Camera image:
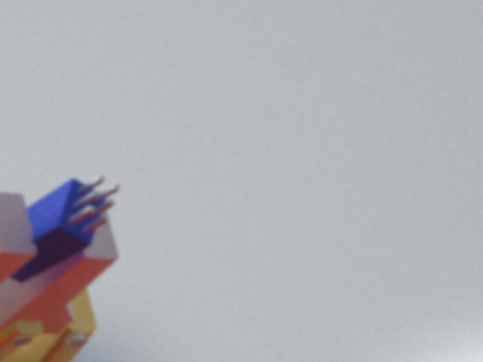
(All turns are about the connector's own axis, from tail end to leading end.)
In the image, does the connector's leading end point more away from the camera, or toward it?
Toward
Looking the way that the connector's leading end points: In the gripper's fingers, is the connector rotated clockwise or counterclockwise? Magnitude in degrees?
27° counterclockwise
